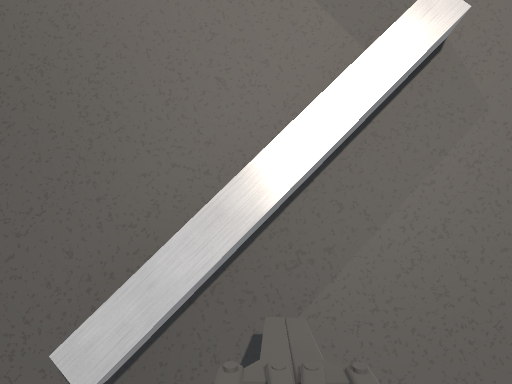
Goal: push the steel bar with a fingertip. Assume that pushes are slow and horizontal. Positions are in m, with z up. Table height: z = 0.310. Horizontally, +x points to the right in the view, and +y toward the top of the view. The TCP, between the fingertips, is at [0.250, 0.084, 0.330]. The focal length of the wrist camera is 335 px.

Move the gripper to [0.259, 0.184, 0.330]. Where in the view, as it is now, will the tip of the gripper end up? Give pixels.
[297, 135]

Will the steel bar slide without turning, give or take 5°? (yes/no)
yes
